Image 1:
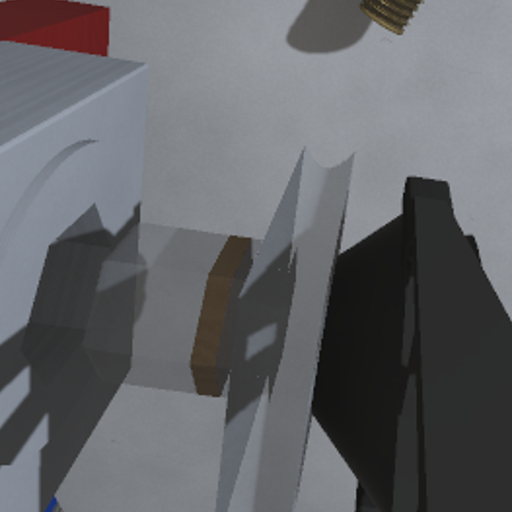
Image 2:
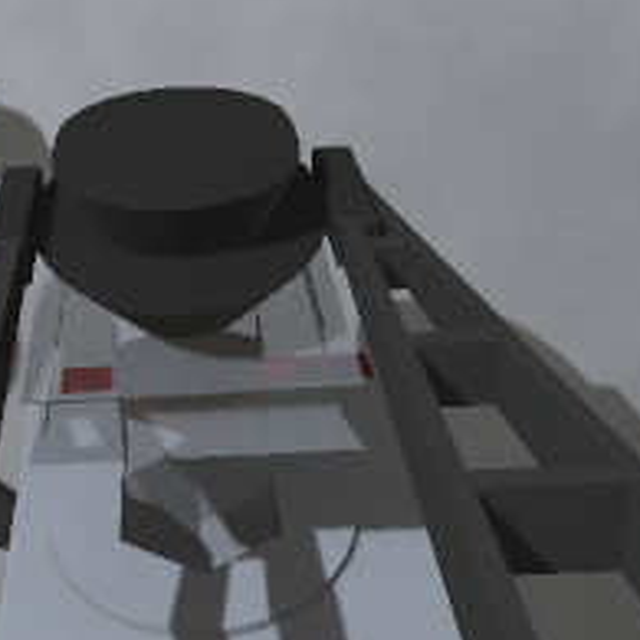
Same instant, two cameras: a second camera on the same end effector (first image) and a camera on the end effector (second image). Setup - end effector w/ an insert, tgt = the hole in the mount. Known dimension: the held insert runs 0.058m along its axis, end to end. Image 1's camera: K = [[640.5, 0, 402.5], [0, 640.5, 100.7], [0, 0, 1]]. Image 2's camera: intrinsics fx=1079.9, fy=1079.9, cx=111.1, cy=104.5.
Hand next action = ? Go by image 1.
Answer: It's lined up and straight, so slide it straight in.
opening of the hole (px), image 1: (71, 292)
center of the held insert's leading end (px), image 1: (117, 298)
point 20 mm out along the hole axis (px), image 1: (192, 309)
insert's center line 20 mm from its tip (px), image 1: (237, 315)
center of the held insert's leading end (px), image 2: (196, 467)
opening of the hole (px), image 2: (198, 503)
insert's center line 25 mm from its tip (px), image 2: (187, 337)
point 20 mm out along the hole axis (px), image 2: (191, 404)
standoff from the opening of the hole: 7.5 mm
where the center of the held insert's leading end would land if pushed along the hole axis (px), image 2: (198, 503)
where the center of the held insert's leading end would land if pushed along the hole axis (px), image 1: (71, 292)
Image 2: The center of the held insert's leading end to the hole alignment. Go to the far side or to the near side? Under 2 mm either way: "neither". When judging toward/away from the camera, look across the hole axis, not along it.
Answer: neither
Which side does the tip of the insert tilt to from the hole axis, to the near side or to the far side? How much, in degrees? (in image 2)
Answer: 0.0°
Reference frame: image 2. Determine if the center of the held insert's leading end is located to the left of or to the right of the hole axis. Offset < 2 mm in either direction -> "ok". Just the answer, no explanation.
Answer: ok
